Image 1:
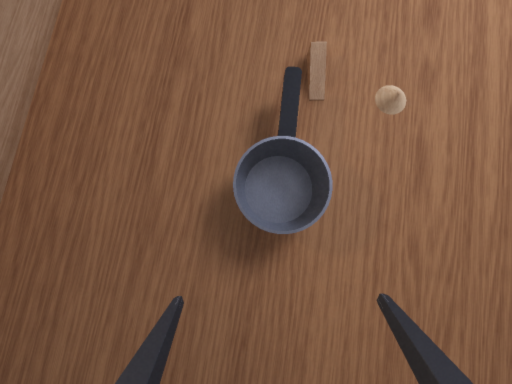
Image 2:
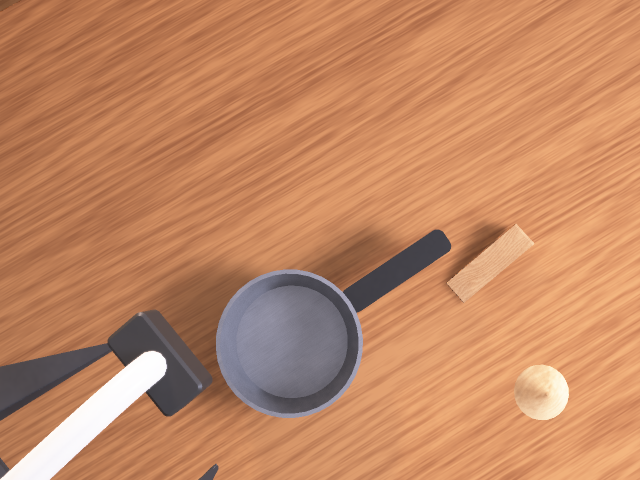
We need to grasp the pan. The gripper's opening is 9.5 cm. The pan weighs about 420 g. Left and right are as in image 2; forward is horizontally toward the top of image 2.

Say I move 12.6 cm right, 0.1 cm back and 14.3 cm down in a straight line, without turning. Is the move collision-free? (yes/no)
yes
